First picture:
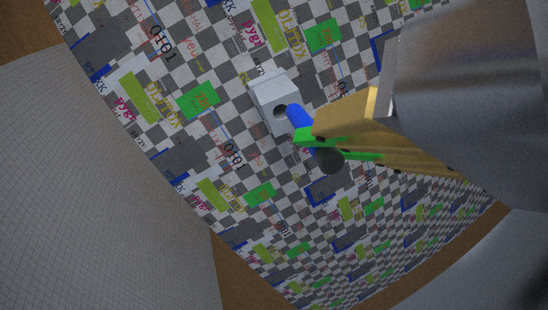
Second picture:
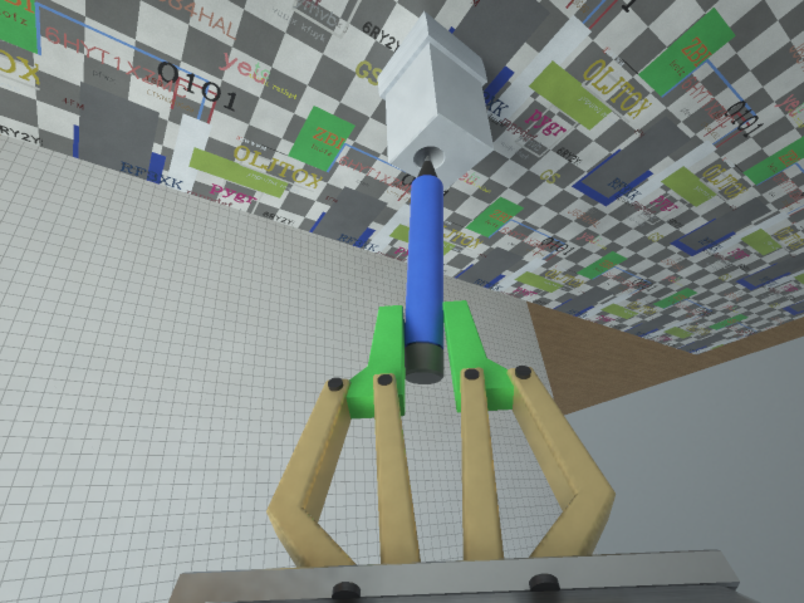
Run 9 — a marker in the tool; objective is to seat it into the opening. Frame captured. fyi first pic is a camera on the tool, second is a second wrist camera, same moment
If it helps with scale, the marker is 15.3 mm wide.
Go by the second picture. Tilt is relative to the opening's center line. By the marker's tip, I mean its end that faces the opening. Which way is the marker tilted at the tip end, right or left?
Right
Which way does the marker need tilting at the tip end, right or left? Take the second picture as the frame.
Left
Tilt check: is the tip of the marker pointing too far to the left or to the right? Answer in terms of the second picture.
right
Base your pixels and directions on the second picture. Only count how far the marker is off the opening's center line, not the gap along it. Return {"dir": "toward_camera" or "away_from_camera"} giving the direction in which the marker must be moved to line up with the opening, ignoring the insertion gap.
{"dir": "away_from_camera"}
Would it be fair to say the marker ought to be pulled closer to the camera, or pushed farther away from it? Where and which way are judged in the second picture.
pushed
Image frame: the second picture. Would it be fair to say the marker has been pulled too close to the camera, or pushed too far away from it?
pulled
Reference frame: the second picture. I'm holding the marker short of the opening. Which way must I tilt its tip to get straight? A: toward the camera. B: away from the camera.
A
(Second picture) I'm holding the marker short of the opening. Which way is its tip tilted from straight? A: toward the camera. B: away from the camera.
B
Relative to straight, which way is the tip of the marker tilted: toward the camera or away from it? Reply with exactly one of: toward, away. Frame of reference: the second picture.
away
